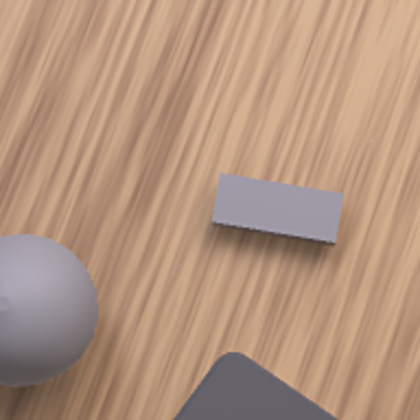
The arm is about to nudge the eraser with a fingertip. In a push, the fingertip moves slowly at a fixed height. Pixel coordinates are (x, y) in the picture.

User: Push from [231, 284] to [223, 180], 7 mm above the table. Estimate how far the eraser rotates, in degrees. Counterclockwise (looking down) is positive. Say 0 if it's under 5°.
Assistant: -34

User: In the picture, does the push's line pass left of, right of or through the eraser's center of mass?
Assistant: Left of it
